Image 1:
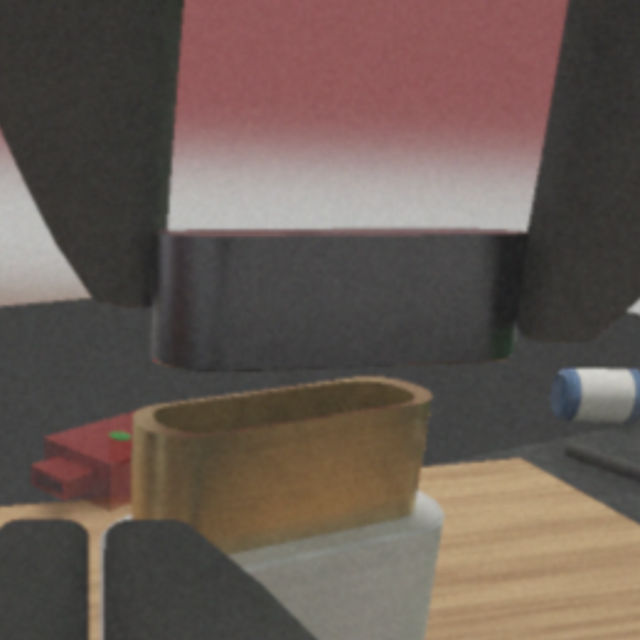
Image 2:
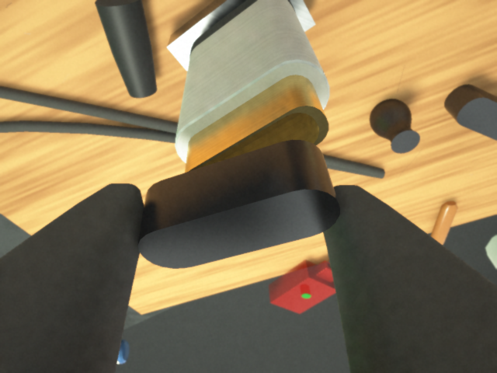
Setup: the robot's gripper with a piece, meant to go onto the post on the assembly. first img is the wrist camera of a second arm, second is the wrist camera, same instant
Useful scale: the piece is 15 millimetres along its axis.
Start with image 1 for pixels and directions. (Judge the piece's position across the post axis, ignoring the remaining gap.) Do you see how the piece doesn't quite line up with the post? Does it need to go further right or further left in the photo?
It needs to go further left.
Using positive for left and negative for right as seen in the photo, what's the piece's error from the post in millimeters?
-5.0 mm
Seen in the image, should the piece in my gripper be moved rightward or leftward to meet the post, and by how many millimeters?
Leftward, 5.0 mm
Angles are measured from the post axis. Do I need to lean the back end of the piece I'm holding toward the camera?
Yes.
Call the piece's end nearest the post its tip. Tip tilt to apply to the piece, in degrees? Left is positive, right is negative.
+2°
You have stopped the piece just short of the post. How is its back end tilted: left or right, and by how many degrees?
Left, 2°
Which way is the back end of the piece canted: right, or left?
It's canted left.
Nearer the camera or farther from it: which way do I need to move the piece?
Nearer the camera.
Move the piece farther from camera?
No
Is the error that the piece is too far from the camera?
Yes
